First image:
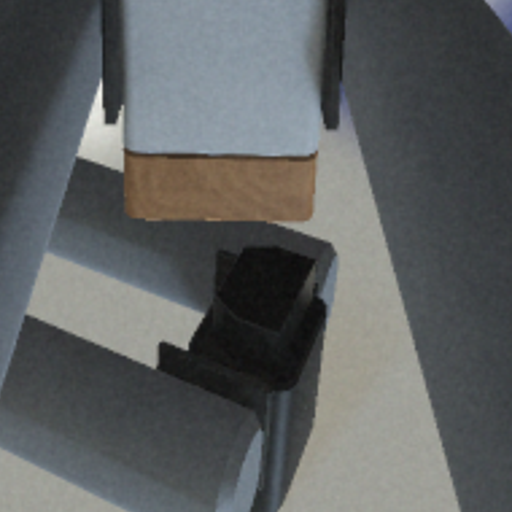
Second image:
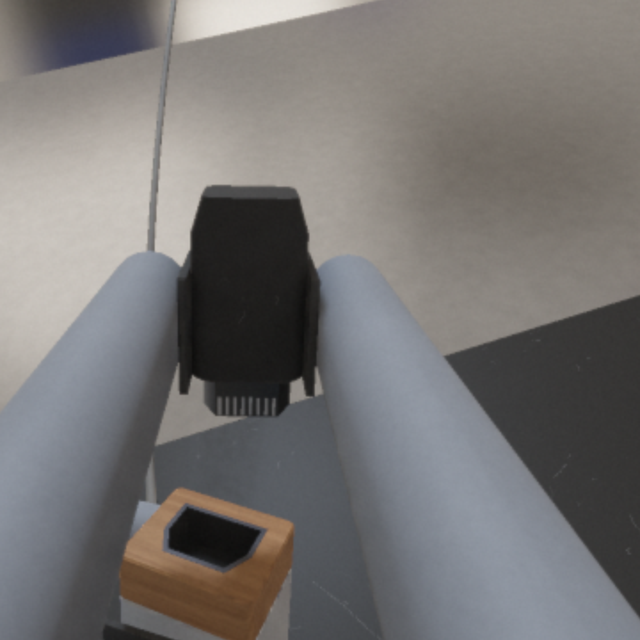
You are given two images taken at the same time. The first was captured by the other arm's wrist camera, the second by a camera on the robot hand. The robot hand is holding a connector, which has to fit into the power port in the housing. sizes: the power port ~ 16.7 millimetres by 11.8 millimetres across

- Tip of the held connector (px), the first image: [263, 282]
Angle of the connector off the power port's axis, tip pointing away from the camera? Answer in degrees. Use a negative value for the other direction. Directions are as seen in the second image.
1
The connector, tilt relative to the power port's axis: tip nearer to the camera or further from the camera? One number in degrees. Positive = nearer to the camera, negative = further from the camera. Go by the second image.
-1
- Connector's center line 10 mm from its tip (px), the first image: [259, 331]
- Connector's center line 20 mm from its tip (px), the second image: [248, 302]
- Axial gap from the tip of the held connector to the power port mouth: 26.5 mm
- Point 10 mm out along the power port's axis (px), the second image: [210, 492]
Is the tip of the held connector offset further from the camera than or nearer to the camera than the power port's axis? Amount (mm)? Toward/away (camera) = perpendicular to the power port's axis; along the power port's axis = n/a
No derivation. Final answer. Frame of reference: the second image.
4.6 mm further
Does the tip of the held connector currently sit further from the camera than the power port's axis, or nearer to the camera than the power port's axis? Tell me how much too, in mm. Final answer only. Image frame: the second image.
4.6 mm further
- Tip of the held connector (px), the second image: [246, 401]
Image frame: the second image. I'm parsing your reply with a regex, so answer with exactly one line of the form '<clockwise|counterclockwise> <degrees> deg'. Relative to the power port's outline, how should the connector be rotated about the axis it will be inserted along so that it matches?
clockwise 23 deg
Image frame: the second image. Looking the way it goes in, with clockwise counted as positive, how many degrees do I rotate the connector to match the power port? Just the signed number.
+23
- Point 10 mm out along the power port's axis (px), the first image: [219, 210]
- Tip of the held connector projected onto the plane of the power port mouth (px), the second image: [243, 521]
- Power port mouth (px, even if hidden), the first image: [220, 150]
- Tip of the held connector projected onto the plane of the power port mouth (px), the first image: [271, 134]
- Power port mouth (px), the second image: [209, 537]
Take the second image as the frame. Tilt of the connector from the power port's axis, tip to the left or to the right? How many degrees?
1 degree right
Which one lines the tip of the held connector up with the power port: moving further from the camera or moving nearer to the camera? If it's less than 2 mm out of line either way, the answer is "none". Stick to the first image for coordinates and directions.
Nearer
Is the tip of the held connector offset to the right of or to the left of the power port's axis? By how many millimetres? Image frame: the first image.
6.8 mm right
